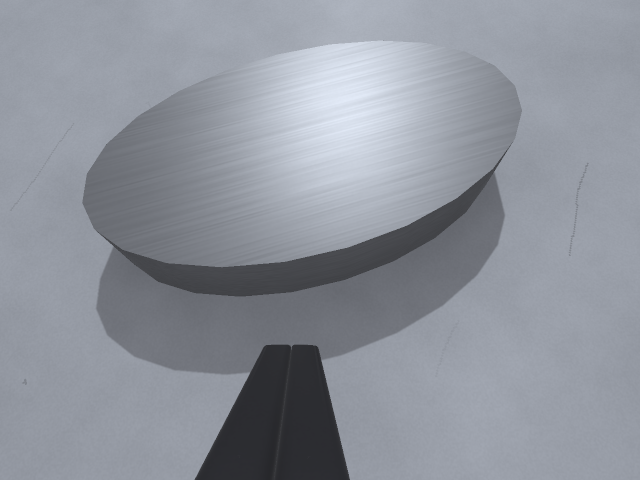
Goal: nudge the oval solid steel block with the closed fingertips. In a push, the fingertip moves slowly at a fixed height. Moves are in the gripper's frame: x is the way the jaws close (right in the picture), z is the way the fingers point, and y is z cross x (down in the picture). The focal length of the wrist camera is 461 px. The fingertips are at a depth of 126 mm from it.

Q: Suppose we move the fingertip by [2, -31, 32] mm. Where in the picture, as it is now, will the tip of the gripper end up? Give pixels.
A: [302, 204]

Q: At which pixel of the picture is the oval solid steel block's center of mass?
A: [311, 166]

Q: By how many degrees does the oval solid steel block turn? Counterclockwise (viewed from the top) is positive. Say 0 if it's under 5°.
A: 0
